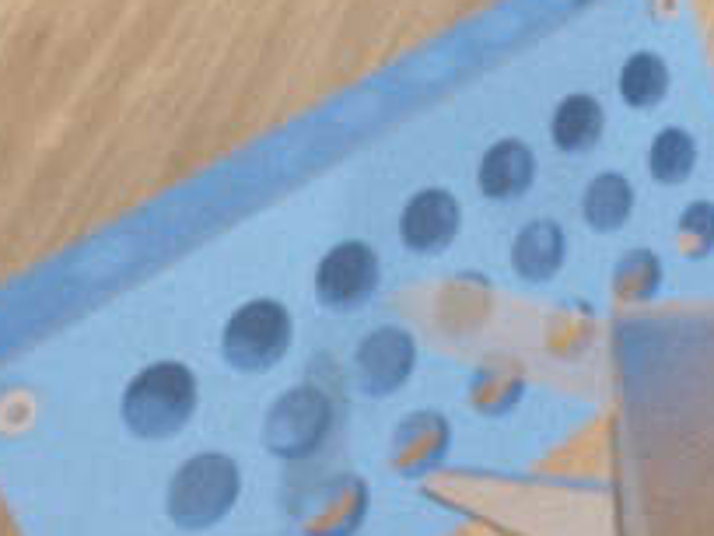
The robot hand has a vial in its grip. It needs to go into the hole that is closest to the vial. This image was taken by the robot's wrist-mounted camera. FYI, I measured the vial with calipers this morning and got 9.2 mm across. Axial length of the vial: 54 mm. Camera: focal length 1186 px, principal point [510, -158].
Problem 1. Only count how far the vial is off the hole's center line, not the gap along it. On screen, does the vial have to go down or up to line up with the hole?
Down
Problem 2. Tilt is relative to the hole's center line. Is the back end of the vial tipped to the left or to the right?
right
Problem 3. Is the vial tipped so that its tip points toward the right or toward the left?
Its tip points toward the left.
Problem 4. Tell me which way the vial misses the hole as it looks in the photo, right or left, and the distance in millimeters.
Right, 1.4 millimeters
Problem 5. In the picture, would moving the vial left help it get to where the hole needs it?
Yes
